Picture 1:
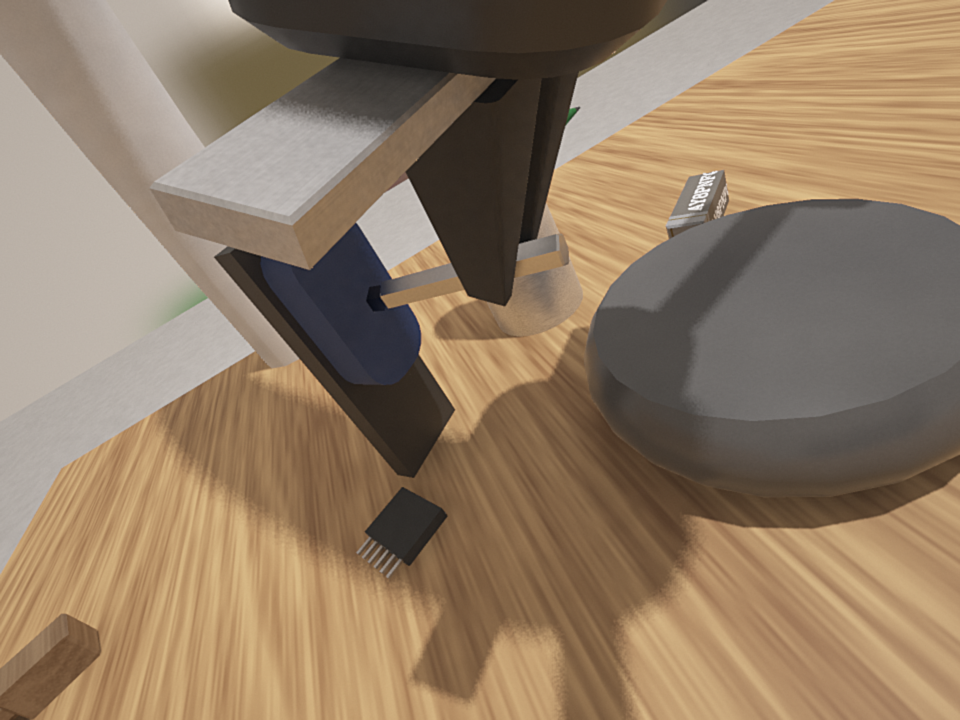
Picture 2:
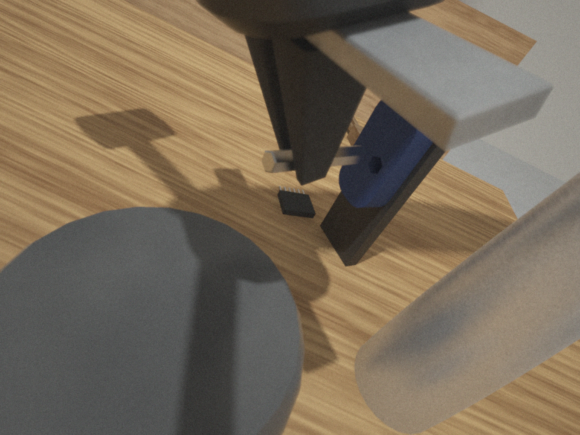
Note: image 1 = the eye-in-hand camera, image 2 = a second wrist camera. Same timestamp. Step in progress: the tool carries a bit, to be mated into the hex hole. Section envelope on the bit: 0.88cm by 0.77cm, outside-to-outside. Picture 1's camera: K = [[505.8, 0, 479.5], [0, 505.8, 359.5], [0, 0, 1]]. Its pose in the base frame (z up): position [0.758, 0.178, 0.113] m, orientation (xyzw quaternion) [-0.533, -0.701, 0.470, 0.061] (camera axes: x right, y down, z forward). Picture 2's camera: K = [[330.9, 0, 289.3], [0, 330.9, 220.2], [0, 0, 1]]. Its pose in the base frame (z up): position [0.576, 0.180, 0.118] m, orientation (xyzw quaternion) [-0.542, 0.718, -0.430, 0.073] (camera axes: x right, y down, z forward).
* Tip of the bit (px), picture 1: (387, 294)
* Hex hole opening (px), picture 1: (377, 298)
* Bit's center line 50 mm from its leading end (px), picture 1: (550, 252)
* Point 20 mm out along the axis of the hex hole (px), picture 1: (425, 293)
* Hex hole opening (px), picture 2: (375, 165)
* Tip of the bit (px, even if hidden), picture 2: (360, 154)
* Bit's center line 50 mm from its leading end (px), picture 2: (275, 161)
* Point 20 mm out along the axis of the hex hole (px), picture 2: (343, 162)
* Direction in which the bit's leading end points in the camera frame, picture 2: [0.75, -0.18, 0.64]
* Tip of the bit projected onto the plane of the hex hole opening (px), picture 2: (374, 155)
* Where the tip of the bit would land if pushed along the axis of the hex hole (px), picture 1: (365, 297)

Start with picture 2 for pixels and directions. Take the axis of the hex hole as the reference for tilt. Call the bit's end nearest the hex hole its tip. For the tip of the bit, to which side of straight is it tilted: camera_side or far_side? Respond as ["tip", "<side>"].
["tip", "far_side"]

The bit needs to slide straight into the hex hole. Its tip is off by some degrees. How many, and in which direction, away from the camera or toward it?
9 degrees, away from the camera.

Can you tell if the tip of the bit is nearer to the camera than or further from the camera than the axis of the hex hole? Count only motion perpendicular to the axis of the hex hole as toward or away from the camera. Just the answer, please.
Further

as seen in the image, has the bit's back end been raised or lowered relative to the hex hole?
it's been lowered.

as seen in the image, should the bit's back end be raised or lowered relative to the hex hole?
it should be raised.

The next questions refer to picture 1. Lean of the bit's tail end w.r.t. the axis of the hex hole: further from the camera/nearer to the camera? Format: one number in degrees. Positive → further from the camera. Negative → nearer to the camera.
9

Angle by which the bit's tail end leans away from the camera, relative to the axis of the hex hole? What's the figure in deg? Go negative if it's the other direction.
9

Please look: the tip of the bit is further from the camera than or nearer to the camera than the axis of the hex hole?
Nearer

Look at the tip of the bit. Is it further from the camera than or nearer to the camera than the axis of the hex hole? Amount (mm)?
Nearer, 4.5 mm
